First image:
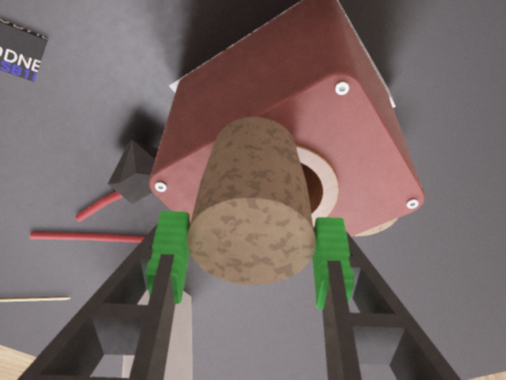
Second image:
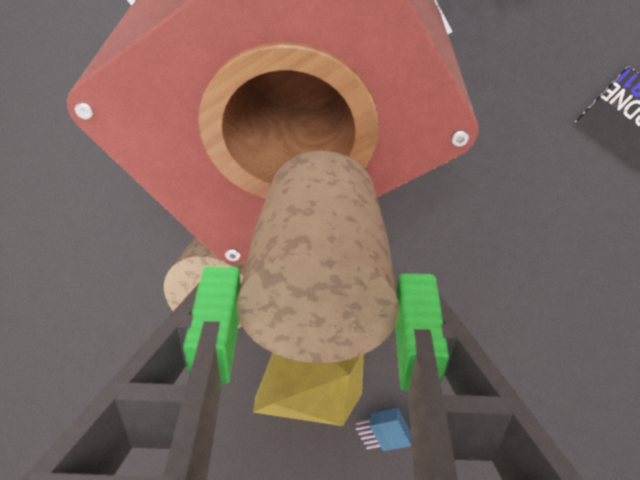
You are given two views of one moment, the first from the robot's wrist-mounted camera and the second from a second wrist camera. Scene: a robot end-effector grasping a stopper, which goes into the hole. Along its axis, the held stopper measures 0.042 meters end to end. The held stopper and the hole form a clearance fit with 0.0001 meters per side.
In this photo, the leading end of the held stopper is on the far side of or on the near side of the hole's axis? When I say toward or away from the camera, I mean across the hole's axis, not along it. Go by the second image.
Far side
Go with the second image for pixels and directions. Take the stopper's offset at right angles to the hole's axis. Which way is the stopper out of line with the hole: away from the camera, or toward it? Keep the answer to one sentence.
It is out of line away from the camera.
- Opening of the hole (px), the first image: [277, 194]
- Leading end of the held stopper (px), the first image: [254, 151]
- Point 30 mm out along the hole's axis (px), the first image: [279, 257]
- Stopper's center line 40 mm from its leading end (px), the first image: [251, 240]
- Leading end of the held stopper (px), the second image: [322, 195]
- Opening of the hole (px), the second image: [288, 132]
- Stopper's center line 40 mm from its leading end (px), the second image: [317, 306]
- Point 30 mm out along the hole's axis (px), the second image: [279, 208]
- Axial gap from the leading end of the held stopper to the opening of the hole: 0.2 mm
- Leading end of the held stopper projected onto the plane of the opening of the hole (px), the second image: [322, 194]
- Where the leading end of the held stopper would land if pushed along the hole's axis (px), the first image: [254, 151]
